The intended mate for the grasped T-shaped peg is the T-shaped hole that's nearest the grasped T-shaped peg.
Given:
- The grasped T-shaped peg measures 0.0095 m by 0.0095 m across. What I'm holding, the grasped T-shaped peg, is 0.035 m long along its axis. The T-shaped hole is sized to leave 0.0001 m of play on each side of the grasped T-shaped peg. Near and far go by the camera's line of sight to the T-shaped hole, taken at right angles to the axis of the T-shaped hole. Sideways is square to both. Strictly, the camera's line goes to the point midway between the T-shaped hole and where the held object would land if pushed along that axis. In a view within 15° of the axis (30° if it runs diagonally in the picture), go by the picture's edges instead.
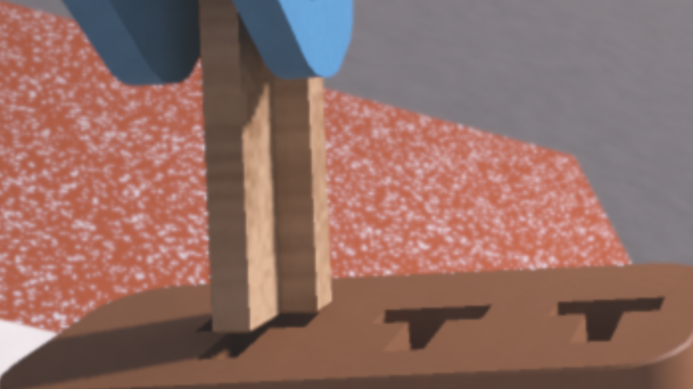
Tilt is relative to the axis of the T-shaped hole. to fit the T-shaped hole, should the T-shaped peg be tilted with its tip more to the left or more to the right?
right

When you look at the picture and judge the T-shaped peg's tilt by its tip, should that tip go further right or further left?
The tip should go further right.

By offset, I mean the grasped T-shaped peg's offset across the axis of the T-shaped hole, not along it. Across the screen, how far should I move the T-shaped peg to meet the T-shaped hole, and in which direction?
1.3 mm to the left

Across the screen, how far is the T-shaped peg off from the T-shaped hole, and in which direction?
1.3 mm to the right

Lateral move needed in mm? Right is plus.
-1.3 mm

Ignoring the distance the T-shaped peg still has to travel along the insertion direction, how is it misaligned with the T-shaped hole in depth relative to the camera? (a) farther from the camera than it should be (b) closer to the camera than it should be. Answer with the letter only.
a

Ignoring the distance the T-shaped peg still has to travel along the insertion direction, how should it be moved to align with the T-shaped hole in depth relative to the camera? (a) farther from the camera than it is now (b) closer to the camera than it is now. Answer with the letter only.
b

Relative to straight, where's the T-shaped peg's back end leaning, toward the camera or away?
It's leaning away from the camera.

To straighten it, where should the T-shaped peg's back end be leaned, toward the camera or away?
It should be leaned toward the camera.
